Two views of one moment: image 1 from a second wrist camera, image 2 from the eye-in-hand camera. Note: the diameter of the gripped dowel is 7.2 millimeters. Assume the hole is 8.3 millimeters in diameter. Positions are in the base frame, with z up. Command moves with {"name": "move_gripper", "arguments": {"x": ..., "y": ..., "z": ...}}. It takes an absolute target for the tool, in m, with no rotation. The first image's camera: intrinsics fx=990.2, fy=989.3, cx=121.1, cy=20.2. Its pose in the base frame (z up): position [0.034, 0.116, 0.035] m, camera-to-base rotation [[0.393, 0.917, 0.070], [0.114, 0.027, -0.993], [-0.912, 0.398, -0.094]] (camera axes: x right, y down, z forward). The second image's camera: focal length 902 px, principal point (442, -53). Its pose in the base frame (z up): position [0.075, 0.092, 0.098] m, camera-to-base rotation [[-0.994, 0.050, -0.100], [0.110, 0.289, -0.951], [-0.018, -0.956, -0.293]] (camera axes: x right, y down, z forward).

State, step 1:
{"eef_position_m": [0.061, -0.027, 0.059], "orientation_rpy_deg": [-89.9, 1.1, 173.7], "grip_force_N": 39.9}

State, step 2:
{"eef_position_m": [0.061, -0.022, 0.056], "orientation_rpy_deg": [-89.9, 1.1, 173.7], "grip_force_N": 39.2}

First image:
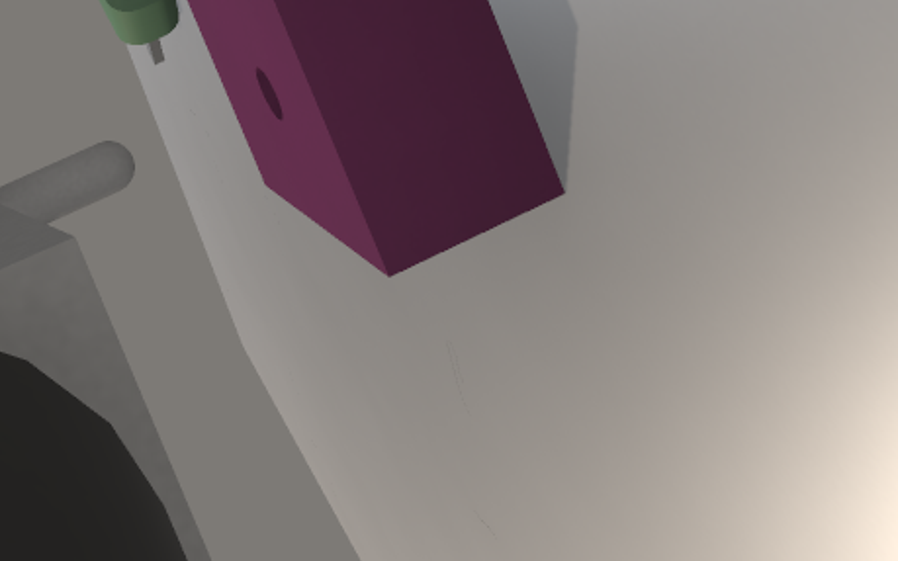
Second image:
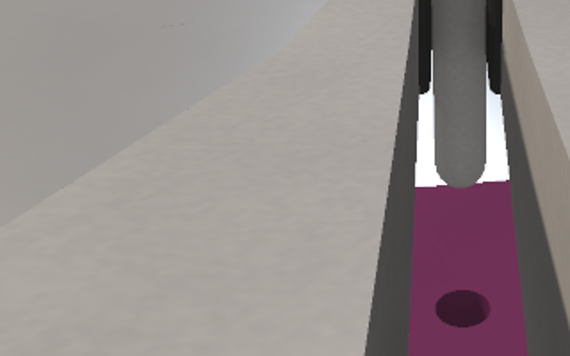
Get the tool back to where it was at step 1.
{"name": "move_gripper", "arguments": {"x": 0.061, "y": -0.027, "z": 0.059}}
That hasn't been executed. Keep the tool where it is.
{"name": "move_gripper", "arguments": {"x": 0.061, "y": -0.022, "z": 0.056}}
